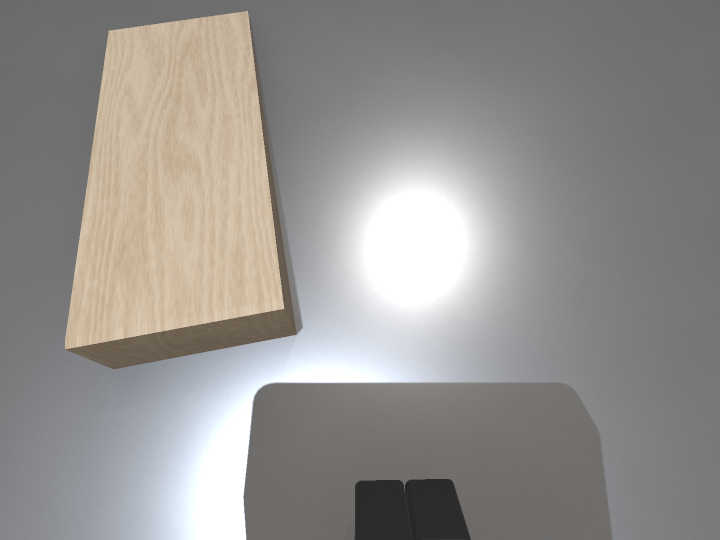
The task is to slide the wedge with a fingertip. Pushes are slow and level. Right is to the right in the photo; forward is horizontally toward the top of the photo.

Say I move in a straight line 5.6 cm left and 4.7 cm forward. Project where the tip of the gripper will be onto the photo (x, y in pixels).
(154, 273)

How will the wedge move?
It slides, and turns clockwise by about 15° (seen from above).

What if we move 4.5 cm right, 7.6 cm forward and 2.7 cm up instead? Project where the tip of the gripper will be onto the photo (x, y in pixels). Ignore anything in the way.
(626, 84)
